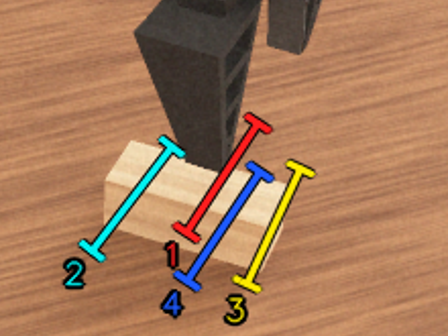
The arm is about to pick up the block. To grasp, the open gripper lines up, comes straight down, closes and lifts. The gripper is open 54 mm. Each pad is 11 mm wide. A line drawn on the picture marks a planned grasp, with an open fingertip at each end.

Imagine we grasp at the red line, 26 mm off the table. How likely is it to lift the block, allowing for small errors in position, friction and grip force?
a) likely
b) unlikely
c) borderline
b
